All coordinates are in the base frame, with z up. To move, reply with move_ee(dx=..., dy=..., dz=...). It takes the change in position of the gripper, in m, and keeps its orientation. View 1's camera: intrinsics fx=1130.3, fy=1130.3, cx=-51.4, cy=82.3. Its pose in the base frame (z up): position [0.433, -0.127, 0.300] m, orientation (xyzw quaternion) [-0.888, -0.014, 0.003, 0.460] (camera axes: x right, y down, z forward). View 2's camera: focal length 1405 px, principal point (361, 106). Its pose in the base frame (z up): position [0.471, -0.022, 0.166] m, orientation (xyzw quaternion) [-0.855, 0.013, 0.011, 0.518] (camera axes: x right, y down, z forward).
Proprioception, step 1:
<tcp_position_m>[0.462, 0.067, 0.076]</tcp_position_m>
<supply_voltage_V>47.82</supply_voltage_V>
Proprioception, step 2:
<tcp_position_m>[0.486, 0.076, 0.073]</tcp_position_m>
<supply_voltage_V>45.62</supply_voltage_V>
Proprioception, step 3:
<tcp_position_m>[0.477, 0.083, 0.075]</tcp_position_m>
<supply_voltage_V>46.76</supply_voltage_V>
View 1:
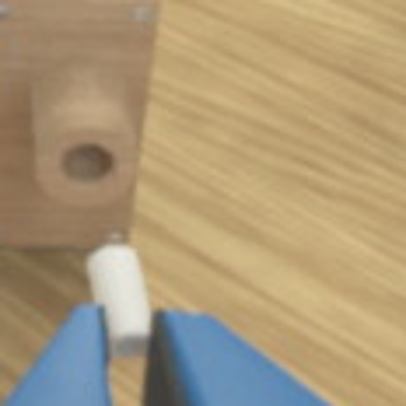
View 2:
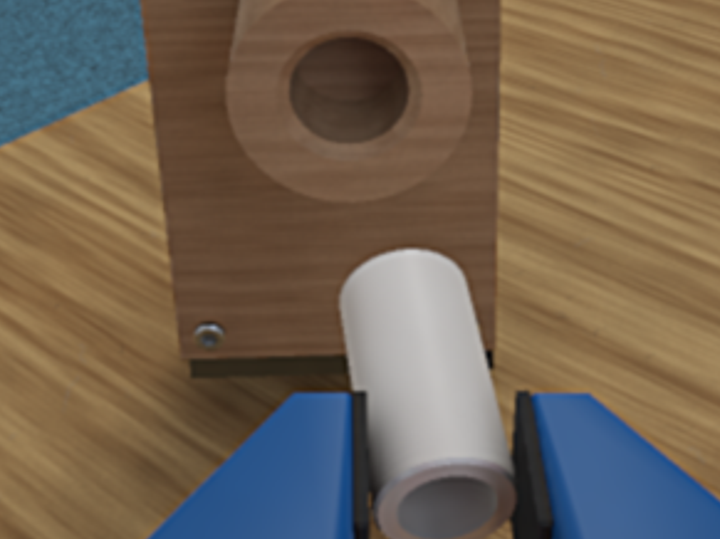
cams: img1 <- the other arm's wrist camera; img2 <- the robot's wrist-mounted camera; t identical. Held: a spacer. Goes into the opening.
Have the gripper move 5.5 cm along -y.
move_ee(dx=0.000, dy=-0.055, dz=0.000)
